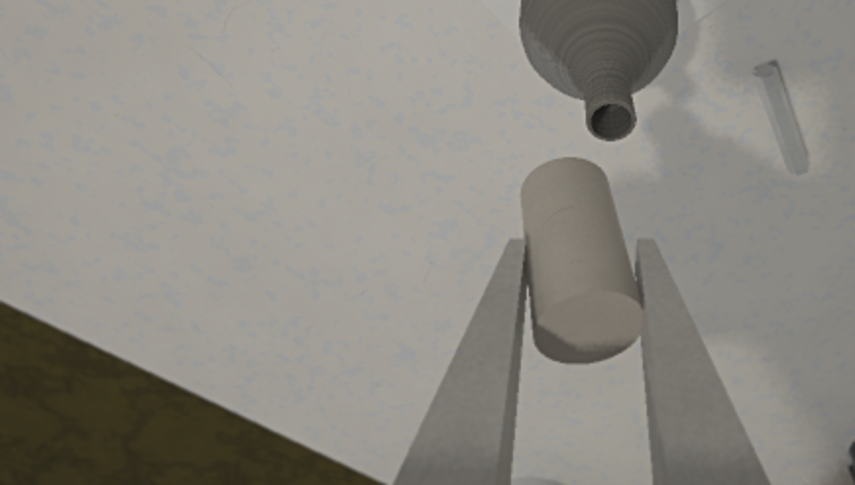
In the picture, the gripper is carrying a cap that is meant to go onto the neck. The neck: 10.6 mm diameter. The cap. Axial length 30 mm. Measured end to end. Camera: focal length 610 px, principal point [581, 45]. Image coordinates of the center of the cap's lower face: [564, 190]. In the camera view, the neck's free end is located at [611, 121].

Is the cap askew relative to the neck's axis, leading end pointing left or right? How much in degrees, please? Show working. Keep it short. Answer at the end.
Leading end at [564, 190]
20 mm back along its center line: [580, 276]
If it were straight, that would be at [565, 274]
The difference has a component of 14.1 px right
At about 6.15 px/mm, that's 14.1 / 6.15 = 2.3 mm
Its rear end leans asin(2.3 / 20) = 7° that way, so its leading end points left
Final answer: Left, 7 degrees

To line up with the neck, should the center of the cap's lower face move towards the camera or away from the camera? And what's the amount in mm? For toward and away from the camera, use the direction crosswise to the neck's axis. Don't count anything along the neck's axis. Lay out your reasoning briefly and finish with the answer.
Leading end at [564, 190], neck at [611, 121]
Gap along the axis ≈ 14.5 mm
Pushed straight on, it lands at [564, 144]
Its miss has a component of 19.4 px away from the camera
Scale that way ≈ 3.87 px/mm
Offset = 19.4 / 3.87 = 5.0 mm
Final answer: Towards, 5.0 mm

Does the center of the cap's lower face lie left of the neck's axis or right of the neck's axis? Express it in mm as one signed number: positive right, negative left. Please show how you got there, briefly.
Leading end at [564, 190], neck at [611, 121]
Gap along the axis ≈ 14.5 mm
Pushed straight on, it lands at [564, 144]
Its miss has a component of 48.5 px left
Scale that way ≈ 4.76 px/mm
Offset = 48.5 / 4.76 = 10.2 mm
Final answer: -10.2

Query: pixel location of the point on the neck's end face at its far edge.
[612, 141]

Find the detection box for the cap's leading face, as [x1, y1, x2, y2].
[520, 156, 608, 222]

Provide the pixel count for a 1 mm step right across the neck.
4.8

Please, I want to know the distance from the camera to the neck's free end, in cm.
12.8 cm

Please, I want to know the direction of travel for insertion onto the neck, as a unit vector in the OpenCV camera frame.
[-0.03, -0.47, 0.88]

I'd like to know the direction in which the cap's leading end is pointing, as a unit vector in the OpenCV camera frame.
[-0.15, -0.49, 0.86]
